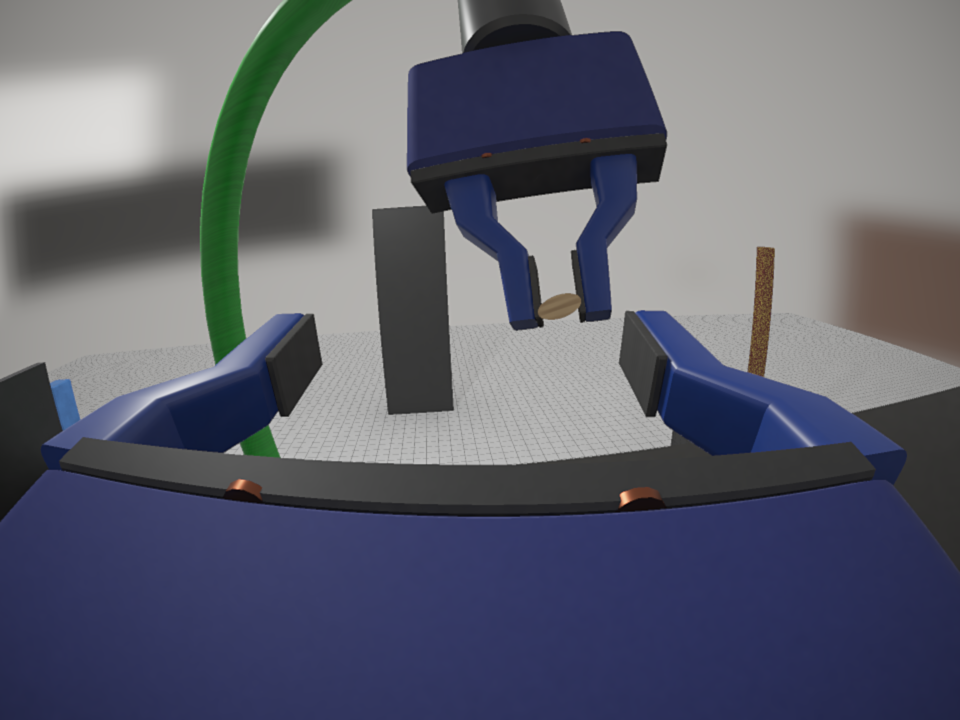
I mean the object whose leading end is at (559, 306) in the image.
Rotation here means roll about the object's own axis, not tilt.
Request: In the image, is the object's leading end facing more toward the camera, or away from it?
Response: toward
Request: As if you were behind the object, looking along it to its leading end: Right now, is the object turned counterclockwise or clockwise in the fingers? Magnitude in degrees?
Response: 13° clockwise
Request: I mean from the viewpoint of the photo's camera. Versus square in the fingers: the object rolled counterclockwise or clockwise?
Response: counterclockwise
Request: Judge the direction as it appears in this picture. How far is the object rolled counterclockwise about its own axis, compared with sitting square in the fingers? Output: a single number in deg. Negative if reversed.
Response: 13
